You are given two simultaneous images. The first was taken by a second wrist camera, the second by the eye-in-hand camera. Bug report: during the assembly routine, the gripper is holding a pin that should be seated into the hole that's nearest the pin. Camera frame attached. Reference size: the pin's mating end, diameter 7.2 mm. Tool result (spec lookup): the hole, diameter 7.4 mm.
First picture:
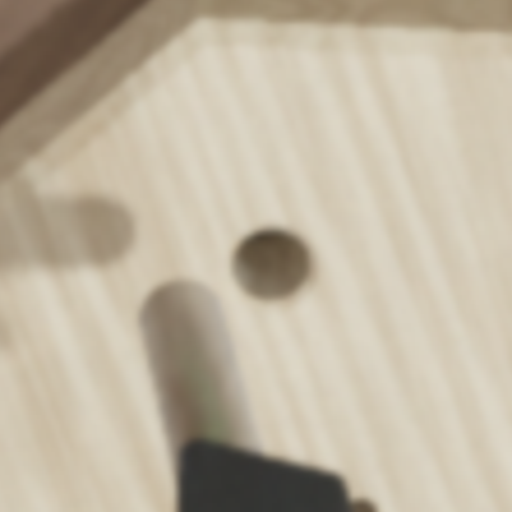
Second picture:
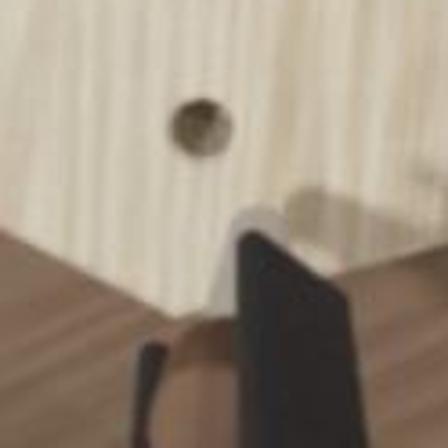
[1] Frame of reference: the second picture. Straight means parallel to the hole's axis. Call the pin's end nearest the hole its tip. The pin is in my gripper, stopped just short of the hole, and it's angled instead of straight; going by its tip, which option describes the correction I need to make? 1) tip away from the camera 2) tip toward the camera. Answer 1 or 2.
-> 2
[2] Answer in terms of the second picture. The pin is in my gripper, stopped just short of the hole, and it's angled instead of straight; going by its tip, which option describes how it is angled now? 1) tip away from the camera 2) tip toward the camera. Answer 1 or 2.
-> 1
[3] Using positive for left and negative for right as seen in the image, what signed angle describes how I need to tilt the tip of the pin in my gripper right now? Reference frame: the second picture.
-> 4°
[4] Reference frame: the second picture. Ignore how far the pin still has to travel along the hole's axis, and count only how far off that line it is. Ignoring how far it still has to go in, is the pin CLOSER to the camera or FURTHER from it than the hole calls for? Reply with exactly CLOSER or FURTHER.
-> FURTHER
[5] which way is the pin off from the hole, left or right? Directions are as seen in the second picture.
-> right
